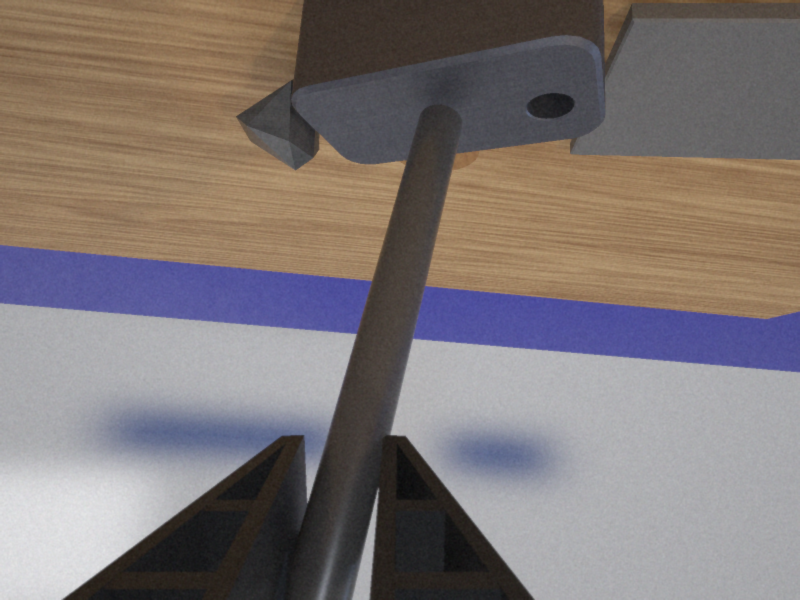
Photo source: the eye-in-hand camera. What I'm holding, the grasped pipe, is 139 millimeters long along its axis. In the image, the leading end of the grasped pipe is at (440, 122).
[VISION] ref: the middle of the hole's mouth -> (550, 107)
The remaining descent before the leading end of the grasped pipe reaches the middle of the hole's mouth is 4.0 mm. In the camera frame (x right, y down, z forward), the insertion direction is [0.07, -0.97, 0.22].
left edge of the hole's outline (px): (526, 108)
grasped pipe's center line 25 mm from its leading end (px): (418, 207)
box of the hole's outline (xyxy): [526, 94, 574, 120]
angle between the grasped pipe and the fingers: 49°
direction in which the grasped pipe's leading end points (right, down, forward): [0.22, -0.86, 0.47]
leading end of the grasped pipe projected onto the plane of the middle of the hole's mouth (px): (441, 106)
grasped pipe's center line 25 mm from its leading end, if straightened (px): (434, 226)
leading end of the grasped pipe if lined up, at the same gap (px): (550, 123)
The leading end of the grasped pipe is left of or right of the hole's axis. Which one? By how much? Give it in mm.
24 mm left
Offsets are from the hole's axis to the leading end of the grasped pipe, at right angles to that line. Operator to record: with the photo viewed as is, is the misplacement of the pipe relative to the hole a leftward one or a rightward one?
Leftward
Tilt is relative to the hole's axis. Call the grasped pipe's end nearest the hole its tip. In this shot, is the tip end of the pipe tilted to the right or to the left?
It's tilted to the right.
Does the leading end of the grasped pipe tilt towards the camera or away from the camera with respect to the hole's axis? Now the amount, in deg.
17° away
